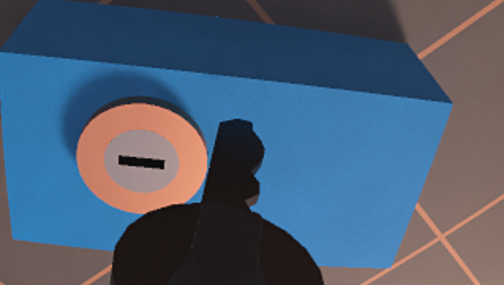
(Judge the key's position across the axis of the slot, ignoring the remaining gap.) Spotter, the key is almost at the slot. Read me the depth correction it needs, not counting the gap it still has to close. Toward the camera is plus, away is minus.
-10.5 mm

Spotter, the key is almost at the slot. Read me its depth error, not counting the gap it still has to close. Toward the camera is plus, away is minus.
+10.5 mm

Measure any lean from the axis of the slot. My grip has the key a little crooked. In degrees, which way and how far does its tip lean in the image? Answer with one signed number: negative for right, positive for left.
-8°

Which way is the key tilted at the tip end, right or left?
Right

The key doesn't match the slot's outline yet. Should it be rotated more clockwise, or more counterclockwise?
It should be rotated more counterclockwise.

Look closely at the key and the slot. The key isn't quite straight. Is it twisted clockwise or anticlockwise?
clockwise

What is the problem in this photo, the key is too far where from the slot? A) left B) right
B

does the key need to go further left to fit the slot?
yes
